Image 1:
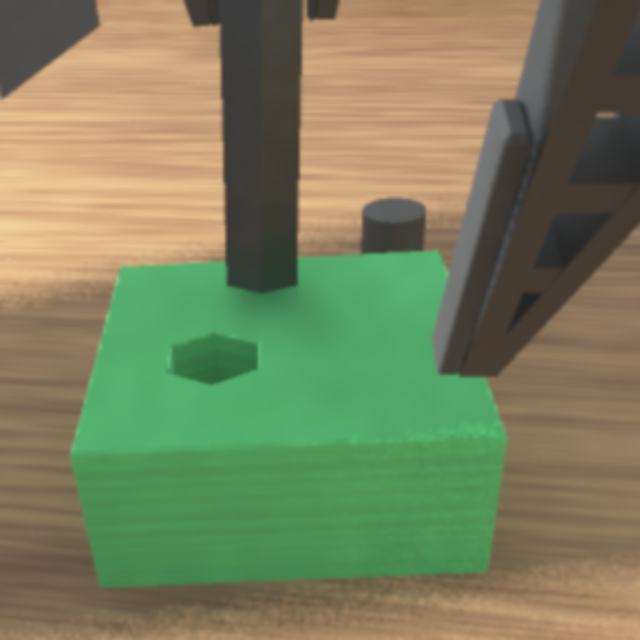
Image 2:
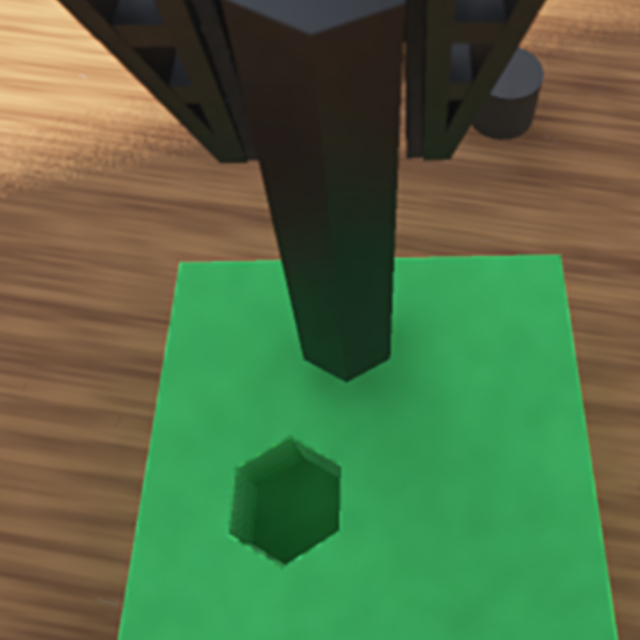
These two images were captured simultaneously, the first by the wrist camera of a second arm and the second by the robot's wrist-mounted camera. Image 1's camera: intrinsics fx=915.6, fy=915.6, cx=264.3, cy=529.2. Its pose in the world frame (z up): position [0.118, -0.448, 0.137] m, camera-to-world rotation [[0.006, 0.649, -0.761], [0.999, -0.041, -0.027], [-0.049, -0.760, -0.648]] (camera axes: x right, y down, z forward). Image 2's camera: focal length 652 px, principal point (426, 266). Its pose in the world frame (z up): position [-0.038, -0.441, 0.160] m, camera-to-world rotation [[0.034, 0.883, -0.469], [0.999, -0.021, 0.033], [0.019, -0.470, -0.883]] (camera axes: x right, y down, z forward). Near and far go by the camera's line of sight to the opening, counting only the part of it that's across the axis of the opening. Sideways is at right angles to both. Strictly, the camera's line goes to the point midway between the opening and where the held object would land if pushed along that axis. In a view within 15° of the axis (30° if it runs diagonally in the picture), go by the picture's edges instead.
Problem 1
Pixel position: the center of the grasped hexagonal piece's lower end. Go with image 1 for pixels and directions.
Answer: (261, 278)
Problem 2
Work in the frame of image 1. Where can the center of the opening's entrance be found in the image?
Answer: (213, 357)
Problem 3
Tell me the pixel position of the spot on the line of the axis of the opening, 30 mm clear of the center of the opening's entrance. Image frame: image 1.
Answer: (200, 221)
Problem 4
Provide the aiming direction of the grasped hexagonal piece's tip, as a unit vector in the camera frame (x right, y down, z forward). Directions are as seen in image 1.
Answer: [0.00, 0.81, 0.59]
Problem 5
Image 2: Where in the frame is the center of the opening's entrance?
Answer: (286, 499)
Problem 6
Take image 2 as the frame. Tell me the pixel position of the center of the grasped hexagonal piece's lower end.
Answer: (347, 336)
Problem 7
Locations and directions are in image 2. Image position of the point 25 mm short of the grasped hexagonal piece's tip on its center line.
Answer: (342, 269)
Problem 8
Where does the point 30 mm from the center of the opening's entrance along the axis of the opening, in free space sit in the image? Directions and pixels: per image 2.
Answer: (249, 465)
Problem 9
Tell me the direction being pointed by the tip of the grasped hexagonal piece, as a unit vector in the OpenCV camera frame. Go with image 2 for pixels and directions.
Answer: [-0.06, 0.53, 0.84]
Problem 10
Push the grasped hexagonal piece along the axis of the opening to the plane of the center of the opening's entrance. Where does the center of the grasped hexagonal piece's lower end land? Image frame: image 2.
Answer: (349, 343)
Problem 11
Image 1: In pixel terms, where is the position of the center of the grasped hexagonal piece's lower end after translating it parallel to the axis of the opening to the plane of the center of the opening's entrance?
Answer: (262, 293)
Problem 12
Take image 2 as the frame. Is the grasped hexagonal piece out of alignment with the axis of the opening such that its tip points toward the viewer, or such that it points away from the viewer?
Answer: toward
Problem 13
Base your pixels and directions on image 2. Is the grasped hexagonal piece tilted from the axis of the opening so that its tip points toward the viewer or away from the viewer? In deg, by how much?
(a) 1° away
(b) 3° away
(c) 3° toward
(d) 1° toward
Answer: c
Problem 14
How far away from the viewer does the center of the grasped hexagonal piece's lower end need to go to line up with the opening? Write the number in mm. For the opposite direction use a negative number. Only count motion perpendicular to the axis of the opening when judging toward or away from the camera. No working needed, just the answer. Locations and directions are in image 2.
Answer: -21.4
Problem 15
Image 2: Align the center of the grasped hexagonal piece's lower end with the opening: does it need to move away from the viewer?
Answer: no
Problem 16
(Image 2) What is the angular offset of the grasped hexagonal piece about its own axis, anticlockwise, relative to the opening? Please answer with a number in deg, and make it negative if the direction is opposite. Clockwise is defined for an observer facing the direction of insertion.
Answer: 0
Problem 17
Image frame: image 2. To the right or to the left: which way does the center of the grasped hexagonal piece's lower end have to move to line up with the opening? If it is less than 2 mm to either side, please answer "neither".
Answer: left
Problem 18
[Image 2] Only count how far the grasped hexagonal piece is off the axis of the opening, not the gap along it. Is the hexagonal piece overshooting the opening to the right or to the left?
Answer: right
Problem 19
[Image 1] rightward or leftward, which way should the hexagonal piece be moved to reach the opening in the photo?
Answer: leftward
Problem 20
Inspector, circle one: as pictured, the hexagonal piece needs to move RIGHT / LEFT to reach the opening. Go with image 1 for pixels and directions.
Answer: Left
